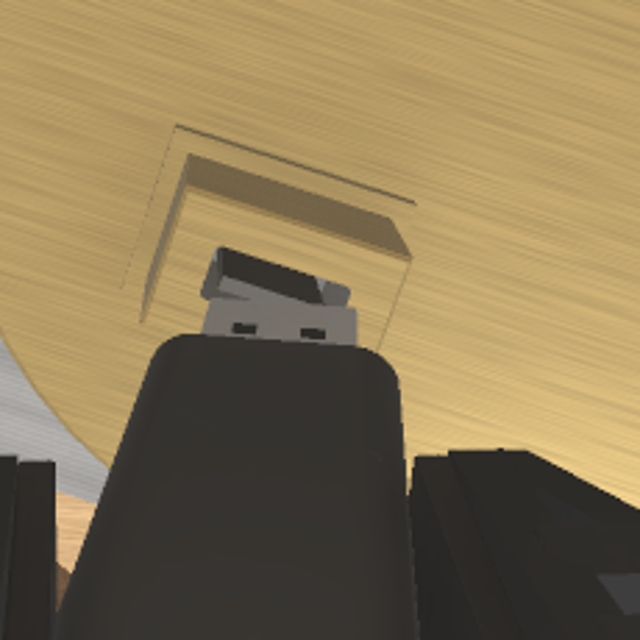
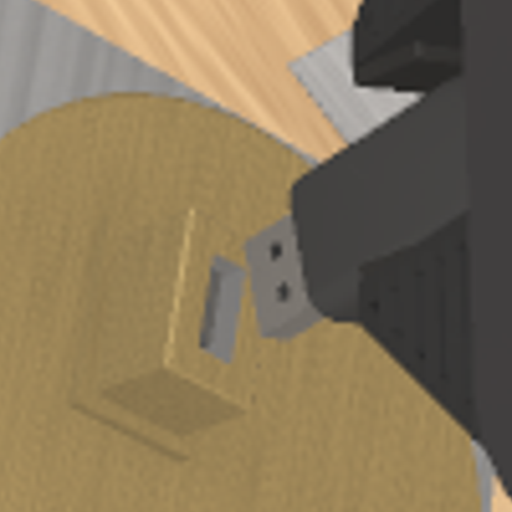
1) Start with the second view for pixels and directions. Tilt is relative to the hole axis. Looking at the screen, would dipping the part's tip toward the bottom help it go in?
No
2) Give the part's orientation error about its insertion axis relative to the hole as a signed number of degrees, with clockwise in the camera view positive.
-17°
